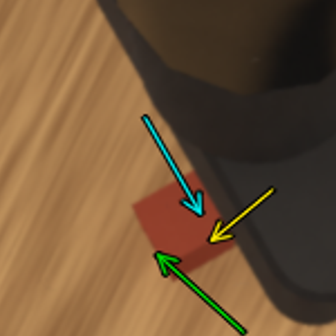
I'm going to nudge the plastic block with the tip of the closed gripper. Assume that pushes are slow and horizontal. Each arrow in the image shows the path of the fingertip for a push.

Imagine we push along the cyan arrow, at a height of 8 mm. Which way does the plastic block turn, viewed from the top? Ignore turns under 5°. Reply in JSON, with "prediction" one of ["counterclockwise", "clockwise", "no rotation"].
{"prediction": "clockwise"}

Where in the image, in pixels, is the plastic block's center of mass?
[185, 227]
